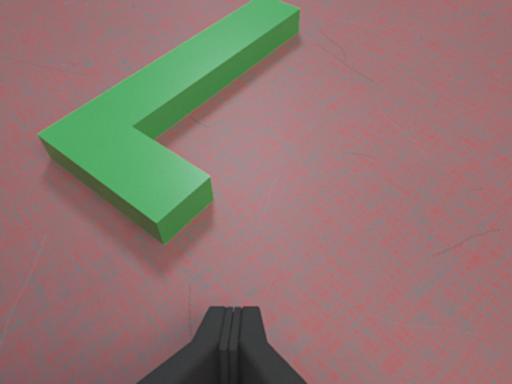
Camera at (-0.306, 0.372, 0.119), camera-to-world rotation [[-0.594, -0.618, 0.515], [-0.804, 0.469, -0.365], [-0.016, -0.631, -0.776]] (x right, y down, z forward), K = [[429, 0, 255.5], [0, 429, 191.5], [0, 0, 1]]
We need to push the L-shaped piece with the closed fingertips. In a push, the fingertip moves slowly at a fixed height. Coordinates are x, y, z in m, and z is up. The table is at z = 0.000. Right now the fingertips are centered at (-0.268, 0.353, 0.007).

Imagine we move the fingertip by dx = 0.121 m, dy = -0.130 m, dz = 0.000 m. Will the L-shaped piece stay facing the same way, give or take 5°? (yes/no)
yes

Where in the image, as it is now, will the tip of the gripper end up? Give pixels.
(306, 4)

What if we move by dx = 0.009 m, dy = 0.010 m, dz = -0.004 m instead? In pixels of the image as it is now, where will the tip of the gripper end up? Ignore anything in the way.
(185, 335)
